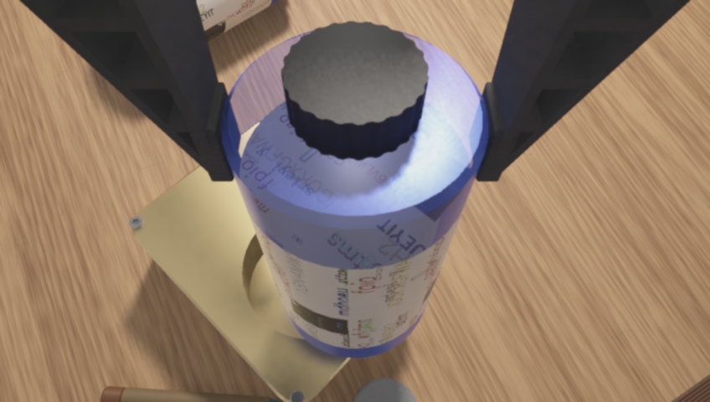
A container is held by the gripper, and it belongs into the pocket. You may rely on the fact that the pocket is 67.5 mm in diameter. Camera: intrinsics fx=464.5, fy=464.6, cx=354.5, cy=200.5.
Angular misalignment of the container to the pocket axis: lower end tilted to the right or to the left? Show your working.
Lower end at (355, 285)
50 mm back along its center line: (355, 232)
If it were straight, that would be at (373, 255)
The difference has a component of 17.9 px to the left
At about 2.79 px/mm, that's 17.9 / 2.79 = 6.4 mm
Its upper end leans asin(6.4 / 50) = 7° that way, so its lower end points to the right
=> Right
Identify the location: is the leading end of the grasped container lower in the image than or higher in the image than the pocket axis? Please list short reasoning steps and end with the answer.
Lower end at (355, 285), pocket at (311, 268)
Gap along the axis ≈ 21.8 mm
Pushed straight in, it lands at (349, 294)
Its miss has a component of 24.5 px toward the bottom of the picture
Scale that way ≈ 2.0 px/mm
Offset = 24.5 / 2.0 = 12.2 mm
=> Lower
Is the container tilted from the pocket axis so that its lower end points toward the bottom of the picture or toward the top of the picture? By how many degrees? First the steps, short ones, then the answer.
Lower end at (355, 285)
50 mm back along its center line: (355, 232)
If it were straight, that would be at (373, 255)
The difference has a component of 22.8 px toward the top of the picture
At about 2.71 px/mm, that's 22.8 / 2.71 = 8.4 mm
Its upper end leans asin(8.4 / 50) = 10° that way, so its lower end points toward the bottom of the picture
=> 10° down
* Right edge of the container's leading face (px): (422, 283)
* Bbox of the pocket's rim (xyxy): [242, 206, 377, 338]
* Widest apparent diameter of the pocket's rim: 136 px
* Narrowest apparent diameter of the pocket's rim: 132 px
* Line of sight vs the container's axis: 22°
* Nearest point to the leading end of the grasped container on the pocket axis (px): (313, 257)
